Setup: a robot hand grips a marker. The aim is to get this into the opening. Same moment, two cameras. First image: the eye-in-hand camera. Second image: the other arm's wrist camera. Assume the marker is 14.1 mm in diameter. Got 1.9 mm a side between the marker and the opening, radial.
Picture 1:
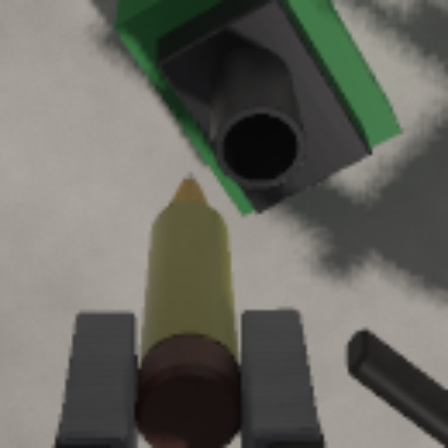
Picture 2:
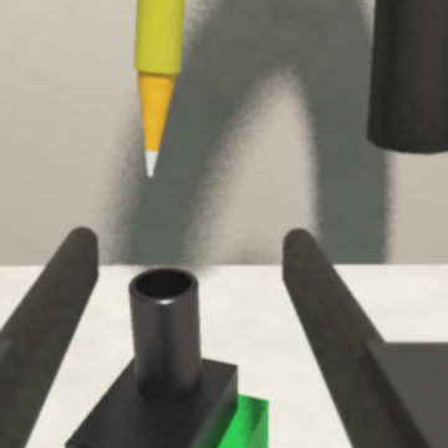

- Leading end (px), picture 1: x=189, y=175
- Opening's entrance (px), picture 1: x=260, y=148
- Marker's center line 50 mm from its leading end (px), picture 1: x=189, y=276
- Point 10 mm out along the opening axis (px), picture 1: x=262, y=167
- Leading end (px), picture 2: x=150, y=175
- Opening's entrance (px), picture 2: x=163, y=283
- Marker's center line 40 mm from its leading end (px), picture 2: x=158, y=46
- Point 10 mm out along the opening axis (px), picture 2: x=161, y=255
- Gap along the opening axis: 29 mm
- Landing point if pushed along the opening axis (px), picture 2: x=155, y=256
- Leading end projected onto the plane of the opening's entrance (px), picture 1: x=188, y=116
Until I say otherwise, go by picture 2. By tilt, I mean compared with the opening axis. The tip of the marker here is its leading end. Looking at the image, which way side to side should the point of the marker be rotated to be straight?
Right
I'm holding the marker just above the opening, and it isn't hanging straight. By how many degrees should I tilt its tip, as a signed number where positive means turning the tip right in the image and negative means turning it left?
7°
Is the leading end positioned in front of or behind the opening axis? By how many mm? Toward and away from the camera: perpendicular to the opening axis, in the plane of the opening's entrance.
Behind, 19 mm
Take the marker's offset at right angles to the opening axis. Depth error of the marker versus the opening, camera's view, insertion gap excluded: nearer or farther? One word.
farther
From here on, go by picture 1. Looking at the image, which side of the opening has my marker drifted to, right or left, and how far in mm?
Left, 16 mm
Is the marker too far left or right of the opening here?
left
